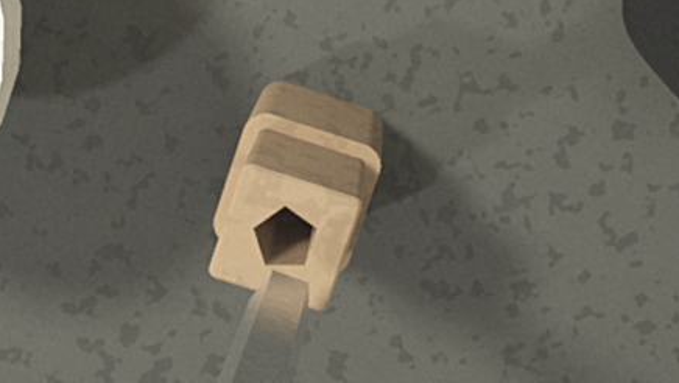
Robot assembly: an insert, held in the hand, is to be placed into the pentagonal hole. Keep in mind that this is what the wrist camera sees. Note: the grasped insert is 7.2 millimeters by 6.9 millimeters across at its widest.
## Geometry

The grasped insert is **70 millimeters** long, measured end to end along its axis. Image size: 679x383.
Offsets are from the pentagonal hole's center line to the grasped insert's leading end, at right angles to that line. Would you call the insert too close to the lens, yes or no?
No
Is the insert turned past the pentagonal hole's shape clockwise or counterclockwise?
counterclockwise
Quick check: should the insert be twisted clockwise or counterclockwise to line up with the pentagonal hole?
clockwise
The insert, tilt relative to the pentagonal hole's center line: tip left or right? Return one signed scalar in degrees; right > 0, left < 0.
1
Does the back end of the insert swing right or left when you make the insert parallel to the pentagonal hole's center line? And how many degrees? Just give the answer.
1 deg right
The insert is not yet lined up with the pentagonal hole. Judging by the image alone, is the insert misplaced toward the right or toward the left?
Toward the right
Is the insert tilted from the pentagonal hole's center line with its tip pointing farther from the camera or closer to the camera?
Farther
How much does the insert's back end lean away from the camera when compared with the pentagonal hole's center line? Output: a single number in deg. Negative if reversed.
-2
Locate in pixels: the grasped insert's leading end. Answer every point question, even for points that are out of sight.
[282, 301]
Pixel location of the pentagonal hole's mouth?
[285, 238]
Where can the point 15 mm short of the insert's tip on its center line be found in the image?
[268, 343]
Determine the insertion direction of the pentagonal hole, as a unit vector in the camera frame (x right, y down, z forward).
[-0.03, -0.08, 1.00]
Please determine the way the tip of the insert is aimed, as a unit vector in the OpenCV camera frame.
[-0.02, -0.05, 1.00]
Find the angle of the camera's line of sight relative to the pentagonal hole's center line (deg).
17
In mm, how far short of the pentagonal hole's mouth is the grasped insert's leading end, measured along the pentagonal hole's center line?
11.3 mm
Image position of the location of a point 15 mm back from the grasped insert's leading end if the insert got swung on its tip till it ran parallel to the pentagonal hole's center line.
[270, 347]
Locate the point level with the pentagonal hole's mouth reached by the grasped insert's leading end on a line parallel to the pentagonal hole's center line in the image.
[289, 270]
